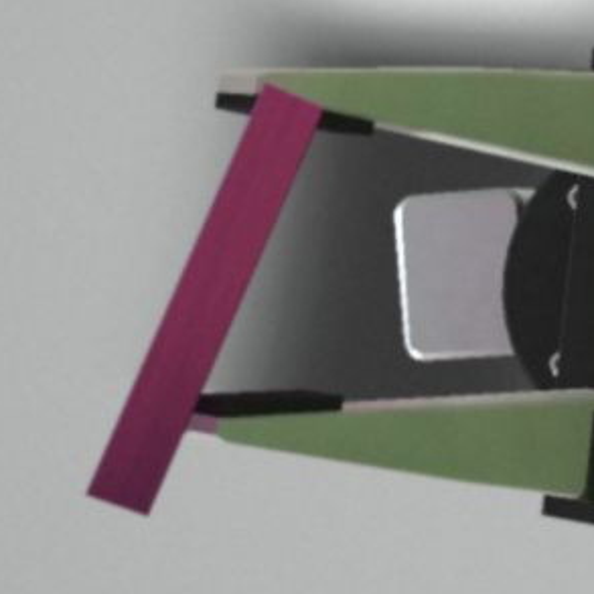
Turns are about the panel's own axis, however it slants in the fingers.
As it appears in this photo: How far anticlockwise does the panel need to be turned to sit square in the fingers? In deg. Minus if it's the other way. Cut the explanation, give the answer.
16
